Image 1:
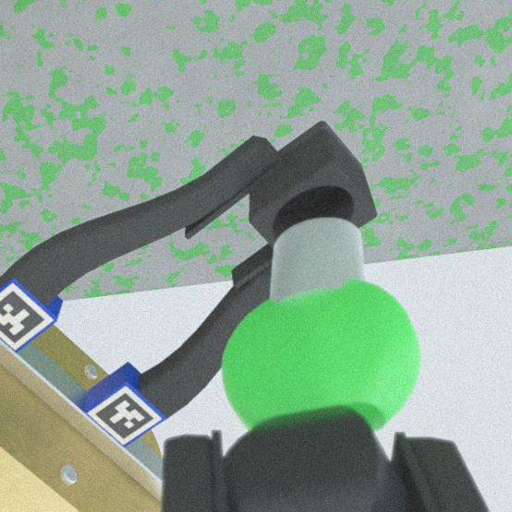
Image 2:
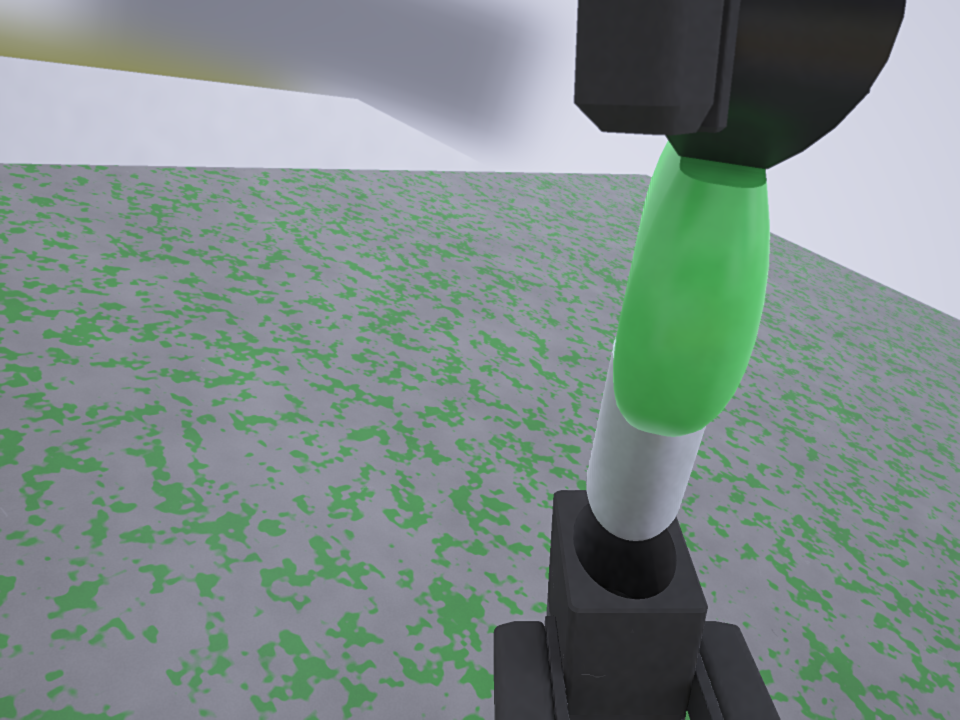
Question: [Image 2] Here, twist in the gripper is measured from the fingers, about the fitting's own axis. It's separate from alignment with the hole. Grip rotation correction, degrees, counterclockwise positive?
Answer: -28°
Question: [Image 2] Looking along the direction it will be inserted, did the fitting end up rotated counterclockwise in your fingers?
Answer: Yes
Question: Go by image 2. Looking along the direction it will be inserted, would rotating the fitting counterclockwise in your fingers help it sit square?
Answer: No
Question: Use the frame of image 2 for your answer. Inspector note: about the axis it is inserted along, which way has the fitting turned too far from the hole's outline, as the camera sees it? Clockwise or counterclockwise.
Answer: clockwise
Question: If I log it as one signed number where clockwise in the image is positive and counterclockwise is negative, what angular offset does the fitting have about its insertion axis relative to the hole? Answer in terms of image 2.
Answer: 15°
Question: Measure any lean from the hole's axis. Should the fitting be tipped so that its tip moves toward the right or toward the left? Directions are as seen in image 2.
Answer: Its tip should move toward the right.
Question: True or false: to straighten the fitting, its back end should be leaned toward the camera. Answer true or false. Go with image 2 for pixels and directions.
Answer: false
